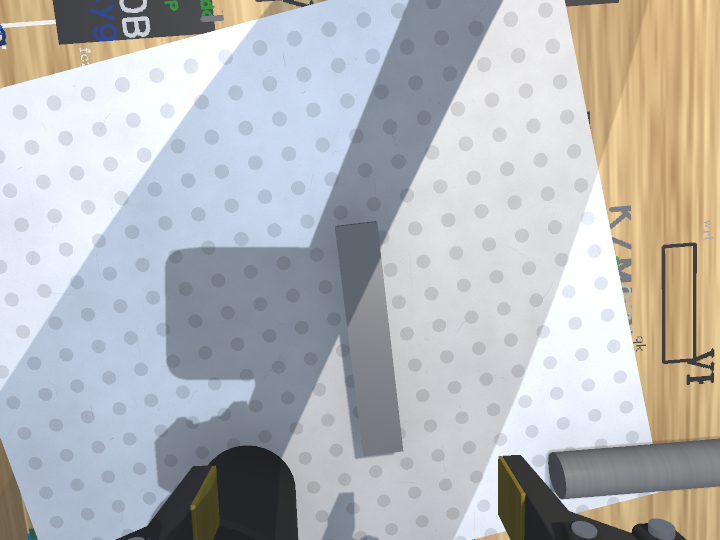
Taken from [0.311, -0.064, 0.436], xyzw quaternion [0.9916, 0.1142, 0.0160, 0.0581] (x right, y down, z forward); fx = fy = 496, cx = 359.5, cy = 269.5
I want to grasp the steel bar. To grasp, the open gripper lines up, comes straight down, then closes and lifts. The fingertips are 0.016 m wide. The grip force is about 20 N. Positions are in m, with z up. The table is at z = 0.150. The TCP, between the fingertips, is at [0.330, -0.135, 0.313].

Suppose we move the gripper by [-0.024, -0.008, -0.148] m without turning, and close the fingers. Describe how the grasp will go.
A finger hits the steel bar on the way in.

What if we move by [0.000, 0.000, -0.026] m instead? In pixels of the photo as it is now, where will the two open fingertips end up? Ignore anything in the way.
[240, 448] and [473, 440]
